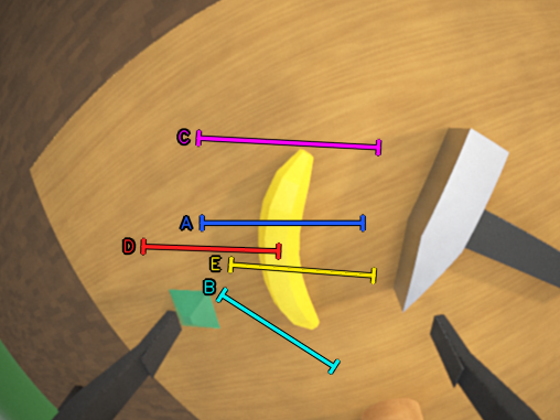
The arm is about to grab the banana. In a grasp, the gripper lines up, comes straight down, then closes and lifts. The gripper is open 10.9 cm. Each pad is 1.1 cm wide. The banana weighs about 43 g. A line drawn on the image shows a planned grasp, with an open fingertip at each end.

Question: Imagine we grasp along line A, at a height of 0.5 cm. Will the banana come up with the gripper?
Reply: Yes
